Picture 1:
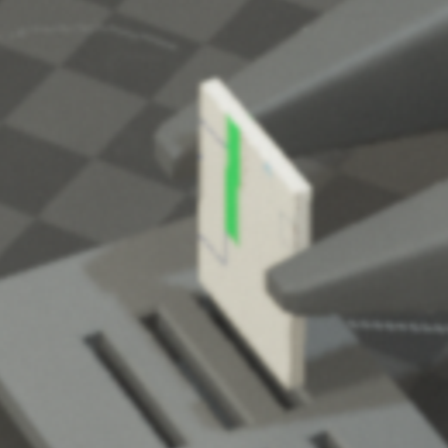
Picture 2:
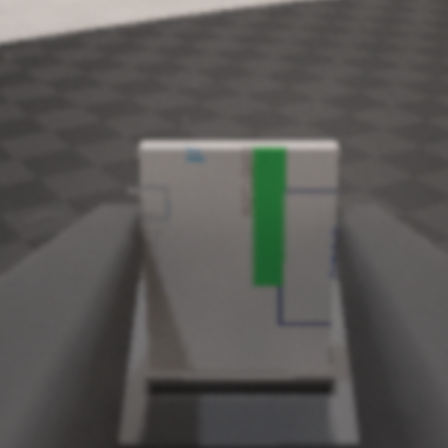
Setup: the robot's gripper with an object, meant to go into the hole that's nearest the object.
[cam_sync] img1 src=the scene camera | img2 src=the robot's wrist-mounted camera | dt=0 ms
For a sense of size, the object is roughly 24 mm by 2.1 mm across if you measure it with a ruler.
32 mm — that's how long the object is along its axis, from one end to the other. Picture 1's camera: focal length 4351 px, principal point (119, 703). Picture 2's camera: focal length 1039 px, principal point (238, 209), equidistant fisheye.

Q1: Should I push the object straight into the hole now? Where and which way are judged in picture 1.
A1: Yes. It's lined up and straight, so slide it straight in.
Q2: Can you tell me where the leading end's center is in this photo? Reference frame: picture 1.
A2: (250, 331)
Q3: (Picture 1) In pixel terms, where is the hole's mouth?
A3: (250, 347)
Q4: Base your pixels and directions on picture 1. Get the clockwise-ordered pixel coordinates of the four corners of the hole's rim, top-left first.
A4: (195, 294), (215, 288), (306, 401), (286, 408)
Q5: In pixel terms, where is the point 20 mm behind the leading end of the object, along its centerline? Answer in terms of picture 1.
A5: (253, 210)
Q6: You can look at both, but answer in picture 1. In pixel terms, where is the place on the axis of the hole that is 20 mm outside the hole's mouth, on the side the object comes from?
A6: (253, 227)
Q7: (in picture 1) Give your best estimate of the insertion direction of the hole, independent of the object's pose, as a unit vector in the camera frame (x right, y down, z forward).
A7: [0.00, 0.70, 0.72]
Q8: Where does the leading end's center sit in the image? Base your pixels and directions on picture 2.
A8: (238, 369)
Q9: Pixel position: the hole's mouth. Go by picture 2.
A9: (240, 387)
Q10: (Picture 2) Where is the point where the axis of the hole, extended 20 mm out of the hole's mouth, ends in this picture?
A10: (240, 254)
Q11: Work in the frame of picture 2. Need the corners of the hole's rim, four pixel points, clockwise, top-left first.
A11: (149, 380), (330, 380), (332, 392), (147, 392)
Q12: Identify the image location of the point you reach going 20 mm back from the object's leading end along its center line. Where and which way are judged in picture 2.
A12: (238, 234)
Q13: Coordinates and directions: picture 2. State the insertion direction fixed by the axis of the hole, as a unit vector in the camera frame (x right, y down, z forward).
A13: [0.00, 0.92, 0.40]
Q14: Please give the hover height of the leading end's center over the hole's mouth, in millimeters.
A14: 3
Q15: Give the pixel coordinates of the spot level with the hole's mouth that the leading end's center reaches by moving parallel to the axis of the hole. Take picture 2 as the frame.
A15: (238, 386)
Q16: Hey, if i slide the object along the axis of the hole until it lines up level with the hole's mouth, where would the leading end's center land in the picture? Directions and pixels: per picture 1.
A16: (250, 348)
